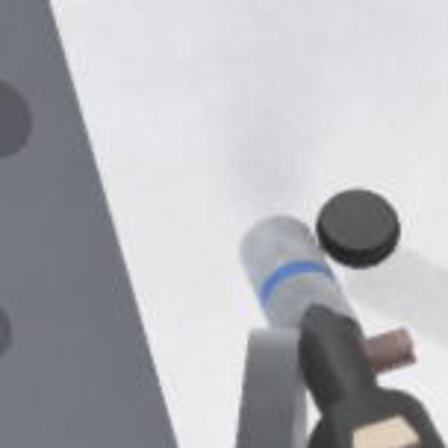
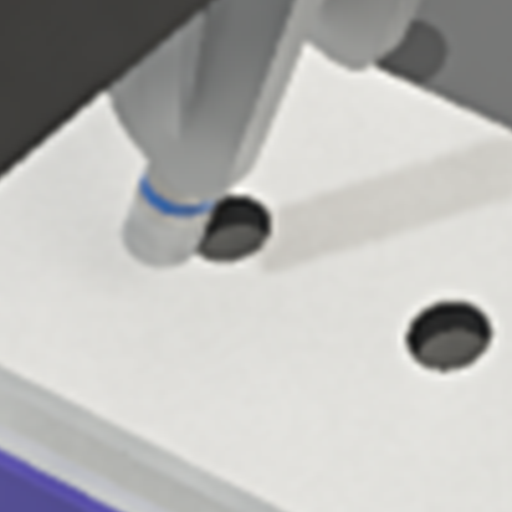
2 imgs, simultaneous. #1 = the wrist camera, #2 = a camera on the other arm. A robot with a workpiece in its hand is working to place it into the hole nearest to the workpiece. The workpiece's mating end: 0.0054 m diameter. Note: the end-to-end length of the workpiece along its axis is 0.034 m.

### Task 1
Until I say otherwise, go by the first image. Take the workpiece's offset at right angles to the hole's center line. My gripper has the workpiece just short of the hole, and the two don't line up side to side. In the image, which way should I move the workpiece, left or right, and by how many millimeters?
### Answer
Right, 5.6 mm
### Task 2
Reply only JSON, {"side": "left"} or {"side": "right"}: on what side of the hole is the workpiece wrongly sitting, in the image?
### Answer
{"side": "left"}
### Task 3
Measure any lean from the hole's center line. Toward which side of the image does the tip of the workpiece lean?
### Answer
Left
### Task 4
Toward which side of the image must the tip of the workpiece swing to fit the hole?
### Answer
Right
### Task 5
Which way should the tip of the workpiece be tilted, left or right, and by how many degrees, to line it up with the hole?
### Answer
Right, 19 degrees
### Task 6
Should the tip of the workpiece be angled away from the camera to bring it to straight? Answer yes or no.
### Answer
yes
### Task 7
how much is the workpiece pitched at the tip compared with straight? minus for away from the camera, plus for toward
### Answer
+11°
